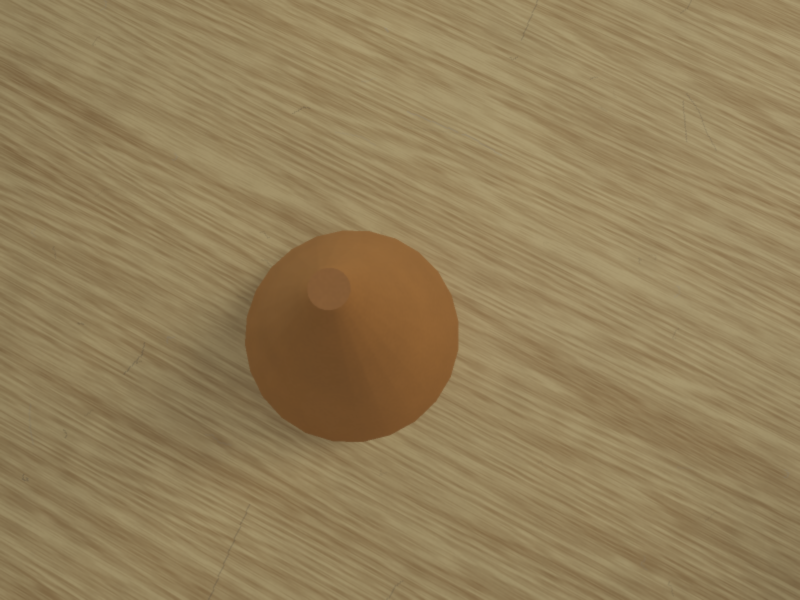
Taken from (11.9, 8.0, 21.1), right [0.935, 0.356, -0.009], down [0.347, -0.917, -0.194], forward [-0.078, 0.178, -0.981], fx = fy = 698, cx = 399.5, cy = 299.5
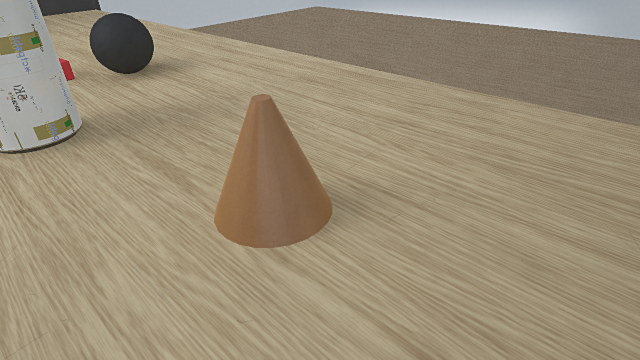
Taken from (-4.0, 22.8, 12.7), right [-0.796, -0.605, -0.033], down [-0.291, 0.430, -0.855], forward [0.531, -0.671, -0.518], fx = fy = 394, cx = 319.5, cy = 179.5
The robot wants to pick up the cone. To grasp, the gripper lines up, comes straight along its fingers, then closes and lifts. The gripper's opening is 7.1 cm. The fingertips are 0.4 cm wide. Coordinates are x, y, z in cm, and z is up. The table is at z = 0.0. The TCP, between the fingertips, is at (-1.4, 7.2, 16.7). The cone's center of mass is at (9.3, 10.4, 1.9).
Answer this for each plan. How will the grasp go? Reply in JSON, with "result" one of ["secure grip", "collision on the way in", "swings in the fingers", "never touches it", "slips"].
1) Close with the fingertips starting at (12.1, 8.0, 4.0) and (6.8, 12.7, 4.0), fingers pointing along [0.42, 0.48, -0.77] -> {"result": "secure grip"}
